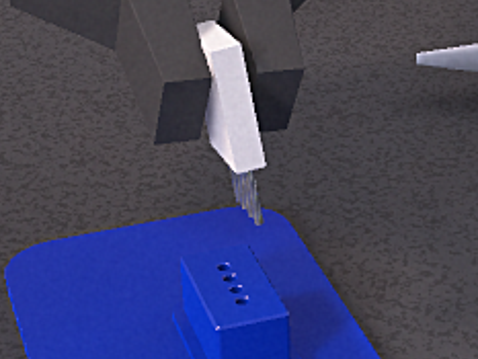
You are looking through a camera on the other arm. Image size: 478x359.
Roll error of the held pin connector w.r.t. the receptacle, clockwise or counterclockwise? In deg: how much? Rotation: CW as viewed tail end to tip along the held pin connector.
0°
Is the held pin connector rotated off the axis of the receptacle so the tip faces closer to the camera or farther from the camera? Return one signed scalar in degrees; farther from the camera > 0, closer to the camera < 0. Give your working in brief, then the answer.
If it were straight, the held pin connector would be seen about 60° from end-on
It's seen about 67° from end-on
Its tail end leans 67 - 60 = 7° farther from the camera, so its tip points closer to the camera
Answer: -7
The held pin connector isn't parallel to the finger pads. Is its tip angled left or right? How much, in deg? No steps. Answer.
Right, 10°
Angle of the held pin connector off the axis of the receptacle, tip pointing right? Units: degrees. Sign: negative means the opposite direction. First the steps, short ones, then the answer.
Tip at (249, 211)
20 mm back along its center line: (223, 88)
If it were straight, that would be at (244, 92)
The difference has a component of 20.3 px left
At about 6.85 px/mm, that's 20.3 / 6.85 = 3.0 mm
Its tail end leans asin(3.0 / 20) = 9° that way, so its tip points right
Answer: 9
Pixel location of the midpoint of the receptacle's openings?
(232, 283)
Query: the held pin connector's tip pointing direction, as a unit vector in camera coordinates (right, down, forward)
[0.18, 0.89, 0.42]
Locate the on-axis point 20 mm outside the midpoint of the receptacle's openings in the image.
(226, 172)
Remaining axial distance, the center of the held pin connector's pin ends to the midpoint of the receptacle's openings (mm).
13.4 mm
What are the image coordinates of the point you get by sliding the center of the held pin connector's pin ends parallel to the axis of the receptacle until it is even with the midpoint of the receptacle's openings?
(253, 285)
